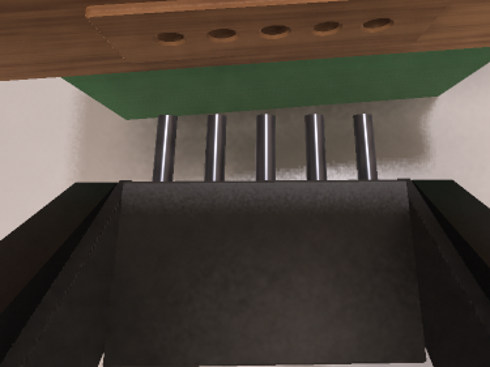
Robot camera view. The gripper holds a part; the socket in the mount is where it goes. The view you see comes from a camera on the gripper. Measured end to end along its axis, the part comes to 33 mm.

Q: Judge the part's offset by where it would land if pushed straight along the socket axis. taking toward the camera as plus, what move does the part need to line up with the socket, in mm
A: +8.8 mm
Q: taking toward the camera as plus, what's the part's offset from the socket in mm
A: -8.8 mm
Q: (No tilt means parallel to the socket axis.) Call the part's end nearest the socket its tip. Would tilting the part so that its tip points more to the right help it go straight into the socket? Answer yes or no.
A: no
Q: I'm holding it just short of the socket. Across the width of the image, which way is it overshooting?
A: To the left.
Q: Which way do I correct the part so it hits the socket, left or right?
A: right
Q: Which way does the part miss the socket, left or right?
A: left
